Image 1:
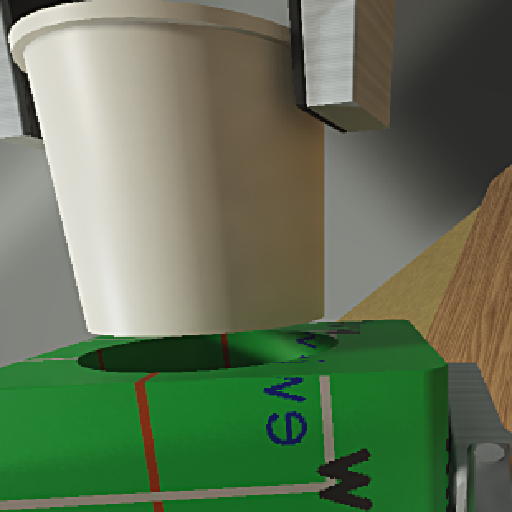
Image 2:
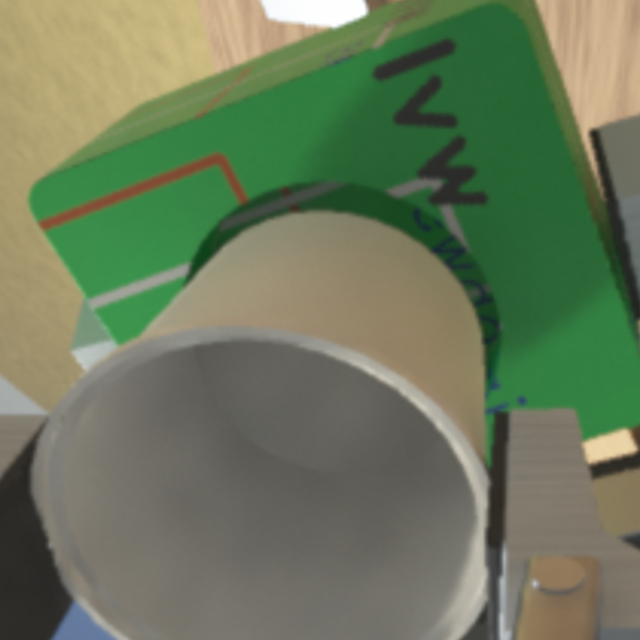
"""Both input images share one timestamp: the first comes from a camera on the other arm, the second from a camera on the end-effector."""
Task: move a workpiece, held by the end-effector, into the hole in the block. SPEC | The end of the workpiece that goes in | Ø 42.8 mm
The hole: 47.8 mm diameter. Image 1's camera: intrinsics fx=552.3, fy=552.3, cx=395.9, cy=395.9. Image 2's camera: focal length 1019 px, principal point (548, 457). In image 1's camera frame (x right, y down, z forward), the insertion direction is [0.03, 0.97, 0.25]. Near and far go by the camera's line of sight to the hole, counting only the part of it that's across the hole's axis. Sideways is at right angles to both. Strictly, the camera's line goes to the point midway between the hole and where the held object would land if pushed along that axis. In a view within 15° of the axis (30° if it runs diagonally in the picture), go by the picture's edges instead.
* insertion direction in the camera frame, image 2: [-0.01, -0.54, 0.84]
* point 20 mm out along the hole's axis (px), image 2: (318, 403)
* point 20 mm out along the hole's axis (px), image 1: (204, 240)
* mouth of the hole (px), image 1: (215, 347)
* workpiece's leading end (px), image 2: (337, 353)
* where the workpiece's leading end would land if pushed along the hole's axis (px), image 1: (215, 347)
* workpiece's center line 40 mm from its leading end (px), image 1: (187, 90)
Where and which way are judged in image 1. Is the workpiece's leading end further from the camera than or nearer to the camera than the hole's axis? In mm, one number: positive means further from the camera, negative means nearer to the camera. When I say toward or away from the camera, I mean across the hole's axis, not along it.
0.0
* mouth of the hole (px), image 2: (342, 337)
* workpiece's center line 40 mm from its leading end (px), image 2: (278, 514)
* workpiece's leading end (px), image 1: (213, 320)
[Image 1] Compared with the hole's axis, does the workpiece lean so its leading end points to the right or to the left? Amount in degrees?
0 degrees
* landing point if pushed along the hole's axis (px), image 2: (342, 337)
